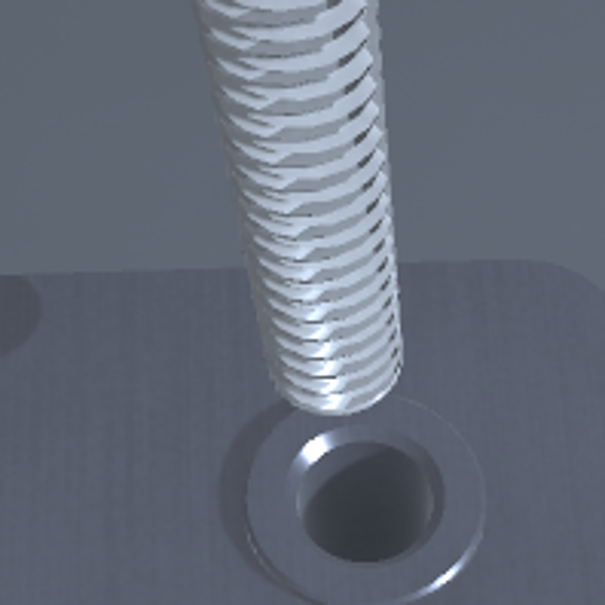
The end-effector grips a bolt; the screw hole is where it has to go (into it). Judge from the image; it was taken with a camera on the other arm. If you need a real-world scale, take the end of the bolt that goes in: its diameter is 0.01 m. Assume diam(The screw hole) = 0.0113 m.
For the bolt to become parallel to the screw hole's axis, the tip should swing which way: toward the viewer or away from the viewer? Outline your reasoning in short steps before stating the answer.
If it were straight, the bolt would be seen about 34° from end-on
It's seen about 39° from end-on
Its tail end leans 39 - 34 = 5° away from the viewer, so its tip points toward the viewer
Final answer: away
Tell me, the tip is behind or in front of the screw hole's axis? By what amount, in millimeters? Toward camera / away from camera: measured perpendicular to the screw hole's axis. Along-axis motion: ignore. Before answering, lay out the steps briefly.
Tip at (335, 363), screw hole at (364, 495)
Gap along the axis ≈ 15.5 mm
Pushed straight in, it lands at (340, 471)
Its miss has a component of 24.4 px away from the viewer
Scale that way ≈ 10.77 px/mm
Offset = 24.4 / 10.77 = 2.3 mm
Final answer: behind, 2.3 mm
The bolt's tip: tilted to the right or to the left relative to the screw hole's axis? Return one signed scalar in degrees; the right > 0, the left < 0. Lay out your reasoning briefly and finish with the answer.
Tip at (335, 363)
20 mm back along its center line: (305, 149)
If it were straight, that would be at (327, 170)
The difference has a component of 21.2 px to the left
At about 16.81 px/mm, that's 21.2 / 16.81 = 1.3 mm
Its tail end leans asin(1.3 / 20) = 4° that way, so its tip points to the right
Final answer: 4
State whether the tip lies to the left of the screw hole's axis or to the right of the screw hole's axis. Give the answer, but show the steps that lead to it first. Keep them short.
Tip at (335, 363), screw hole at (364, 495)
Gap along the axis ≈ 15.5 mm
Pushed straight in, it lands at (340, 471)
Its miss has a component of 23.4 px to the left
Scale that way ≈ 12.14 px/mm
Offset = 23.4 / 12.14 = 1.9 mm
Final answer: left
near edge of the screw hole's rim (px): (366, 557)
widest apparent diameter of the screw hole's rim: 137 px
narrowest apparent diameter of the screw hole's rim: 121 px
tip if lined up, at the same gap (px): (363, 390)
